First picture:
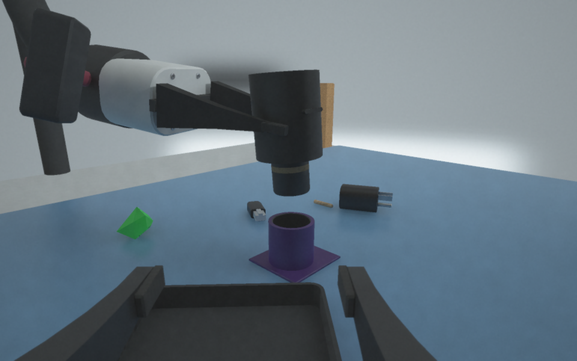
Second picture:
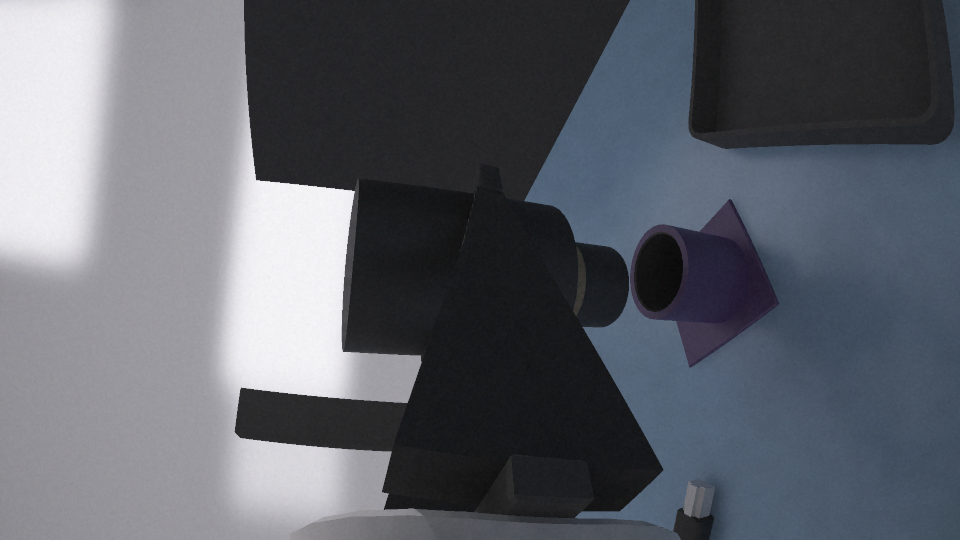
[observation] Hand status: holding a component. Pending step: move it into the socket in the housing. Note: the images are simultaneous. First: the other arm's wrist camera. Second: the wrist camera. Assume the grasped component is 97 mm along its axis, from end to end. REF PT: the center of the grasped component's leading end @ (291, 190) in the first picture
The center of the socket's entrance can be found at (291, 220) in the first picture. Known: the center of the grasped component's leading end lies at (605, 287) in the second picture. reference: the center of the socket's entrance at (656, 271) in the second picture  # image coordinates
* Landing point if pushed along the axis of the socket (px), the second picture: (652, 292)
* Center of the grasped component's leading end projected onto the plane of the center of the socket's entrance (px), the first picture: (291, 216)
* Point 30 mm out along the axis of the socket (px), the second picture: (595, 263)
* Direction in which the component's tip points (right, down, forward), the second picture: [0.94, 0.09, 0.32]
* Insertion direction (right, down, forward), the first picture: [0.00, 0.96, 0.27]
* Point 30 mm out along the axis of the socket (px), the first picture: (291, 186)
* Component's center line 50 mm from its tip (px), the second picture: (486, 276)
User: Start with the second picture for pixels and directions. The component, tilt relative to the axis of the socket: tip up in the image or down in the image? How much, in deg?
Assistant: Up, 1°
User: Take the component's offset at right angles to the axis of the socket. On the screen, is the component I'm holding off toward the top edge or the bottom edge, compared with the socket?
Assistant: bottom
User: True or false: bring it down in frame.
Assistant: False
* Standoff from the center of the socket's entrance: 23.4 mm
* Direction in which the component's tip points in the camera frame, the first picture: [0.07, 0.96, 0.27]
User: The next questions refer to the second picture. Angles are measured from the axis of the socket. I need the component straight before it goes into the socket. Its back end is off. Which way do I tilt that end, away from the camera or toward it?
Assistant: Away from the camera.
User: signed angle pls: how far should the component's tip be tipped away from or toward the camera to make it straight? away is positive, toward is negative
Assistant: -4°
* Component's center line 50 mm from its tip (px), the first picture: (287, 132)
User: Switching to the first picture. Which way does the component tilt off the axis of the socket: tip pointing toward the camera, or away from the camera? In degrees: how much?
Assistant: 0°
